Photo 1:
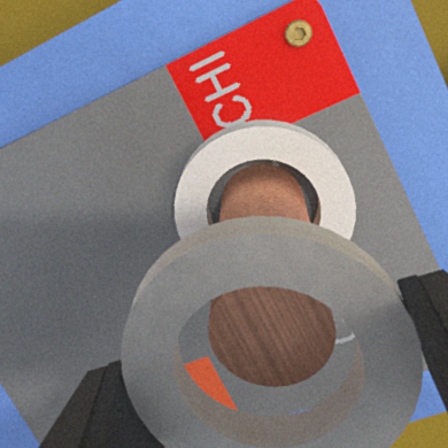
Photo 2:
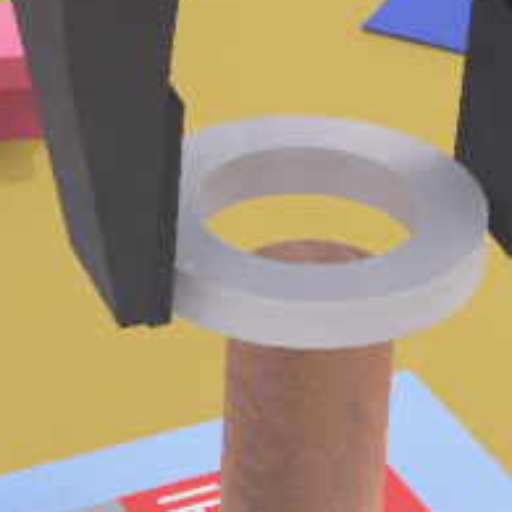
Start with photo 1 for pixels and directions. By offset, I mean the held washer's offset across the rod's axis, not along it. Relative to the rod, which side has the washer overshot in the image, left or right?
Left
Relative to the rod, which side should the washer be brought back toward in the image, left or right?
Right
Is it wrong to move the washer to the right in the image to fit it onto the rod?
No
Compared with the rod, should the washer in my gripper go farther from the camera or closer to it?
It should go farther from the camera.
